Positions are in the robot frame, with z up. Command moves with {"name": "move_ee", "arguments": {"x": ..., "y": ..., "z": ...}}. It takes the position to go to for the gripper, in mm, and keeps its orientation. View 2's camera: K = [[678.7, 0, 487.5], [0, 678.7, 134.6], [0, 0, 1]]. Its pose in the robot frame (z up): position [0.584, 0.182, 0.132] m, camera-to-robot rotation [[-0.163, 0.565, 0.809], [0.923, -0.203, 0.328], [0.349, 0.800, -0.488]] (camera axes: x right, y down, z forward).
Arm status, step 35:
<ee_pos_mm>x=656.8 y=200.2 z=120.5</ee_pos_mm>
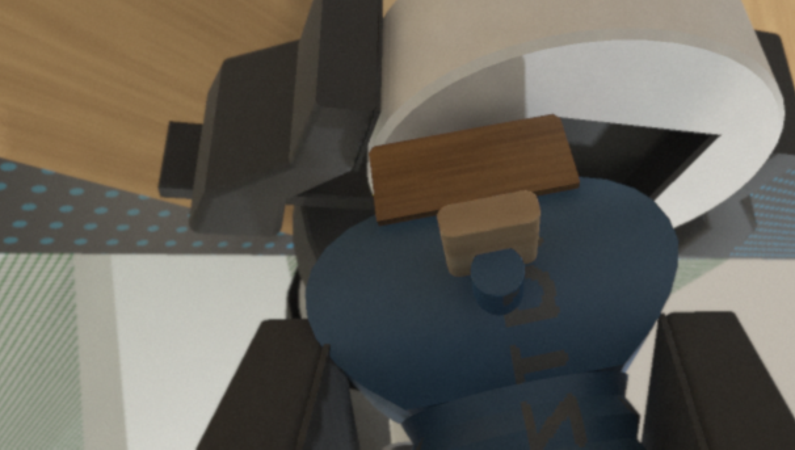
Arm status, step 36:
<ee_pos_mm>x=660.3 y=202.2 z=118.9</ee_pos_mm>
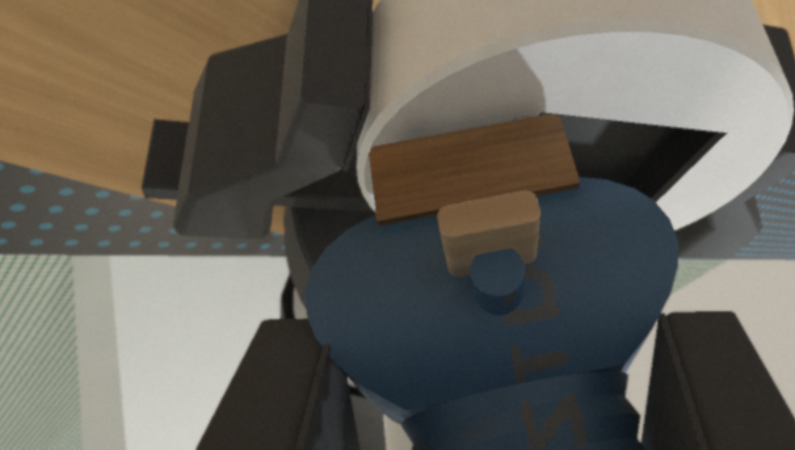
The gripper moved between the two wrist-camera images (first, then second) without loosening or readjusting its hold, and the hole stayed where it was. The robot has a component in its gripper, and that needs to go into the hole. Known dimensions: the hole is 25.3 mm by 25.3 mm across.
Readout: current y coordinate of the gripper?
202.2 mm
